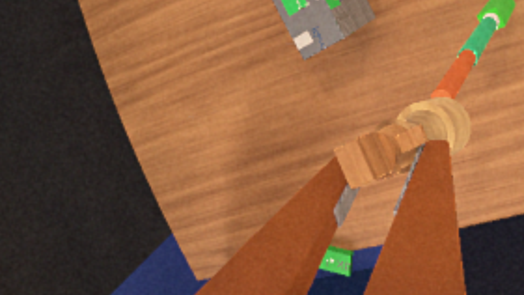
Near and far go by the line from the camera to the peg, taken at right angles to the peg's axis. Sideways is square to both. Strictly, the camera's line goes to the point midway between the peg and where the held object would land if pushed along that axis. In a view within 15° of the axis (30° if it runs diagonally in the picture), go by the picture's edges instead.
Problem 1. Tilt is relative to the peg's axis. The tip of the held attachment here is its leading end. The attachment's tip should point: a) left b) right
a
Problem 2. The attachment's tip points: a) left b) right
b
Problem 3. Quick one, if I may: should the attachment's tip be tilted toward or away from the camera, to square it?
Toward
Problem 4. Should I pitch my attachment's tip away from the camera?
No.
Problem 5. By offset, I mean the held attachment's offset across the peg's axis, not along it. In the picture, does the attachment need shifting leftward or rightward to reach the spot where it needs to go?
It needs shifting leftward.
